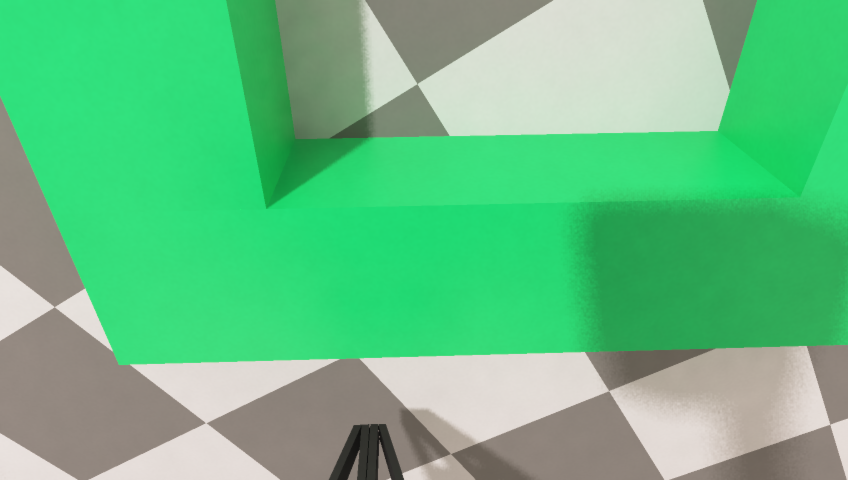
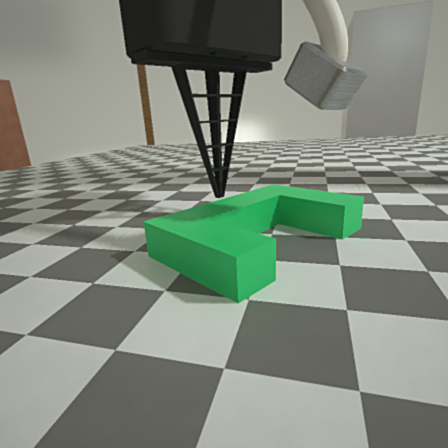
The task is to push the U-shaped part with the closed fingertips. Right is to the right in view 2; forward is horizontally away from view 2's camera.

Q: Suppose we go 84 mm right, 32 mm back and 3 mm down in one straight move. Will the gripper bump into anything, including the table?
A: Yes.
